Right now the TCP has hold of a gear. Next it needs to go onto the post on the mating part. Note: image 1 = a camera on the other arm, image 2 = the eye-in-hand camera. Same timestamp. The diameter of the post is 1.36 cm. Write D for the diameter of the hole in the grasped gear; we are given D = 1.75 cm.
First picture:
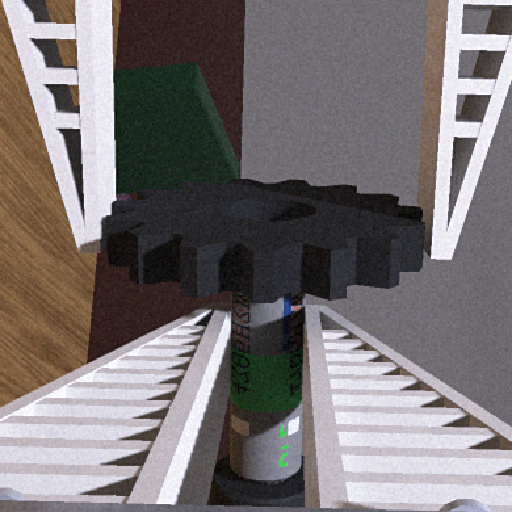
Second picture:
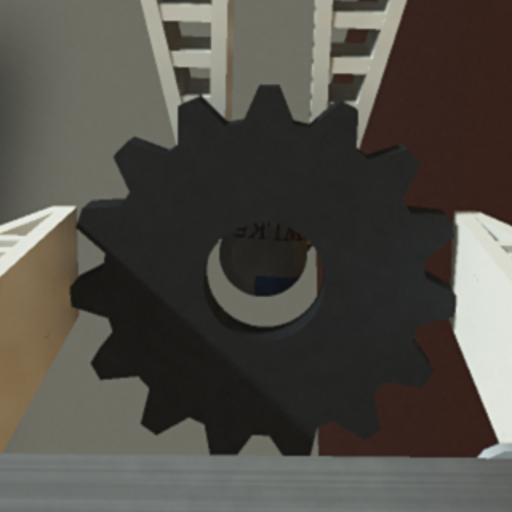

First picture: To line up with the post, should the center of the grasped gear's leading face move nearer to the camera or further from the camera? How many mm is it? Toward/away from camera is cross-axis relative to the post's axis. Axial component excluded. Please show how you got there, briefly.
Leading end at (266, 252), post at (268, 268)
Gap along the axis ≈ 2.5 mm
Pushed straight on, it lands at (266, 265)
Its miss has a component of 2.5 px further from the camera
Scale that way ≈ 1.6 px/mm
Offset = 2.5 / 1.6 = 1.6 mm
Answer: 1.6 mm nearer
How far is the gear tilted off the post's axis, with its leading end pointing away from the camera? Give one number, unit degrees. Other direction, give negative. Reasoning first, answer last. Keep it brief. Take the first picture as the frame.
If it were straight, the gear would be seen about 74° from end-on
It's seen about 74° from end-on
Its tail end leans 74 - 74 = 0°
Answer: 0
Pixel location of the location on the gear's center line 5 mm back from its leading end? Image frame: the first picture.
(266, 225)
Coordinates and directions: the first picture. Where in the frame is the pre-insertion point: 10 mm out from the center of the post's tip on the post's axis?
(269, 213)
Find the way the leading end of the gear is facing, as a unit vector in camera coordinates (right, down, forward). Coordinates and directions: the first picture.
[-0.03, 0.95, 0.31]
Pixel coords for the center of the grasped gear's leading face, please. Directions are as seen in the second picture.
(265, 270)
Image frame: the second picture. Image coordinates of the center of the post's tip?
(262, 256)
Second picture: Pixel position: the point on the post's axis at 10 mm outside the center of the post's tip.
(261, 270)
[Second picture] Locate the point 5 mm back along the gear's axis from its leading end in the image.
(264, 277)
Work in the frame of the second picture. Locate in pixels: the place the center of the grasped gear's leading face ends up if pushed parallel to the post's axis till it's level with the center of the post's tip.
(265, 266)
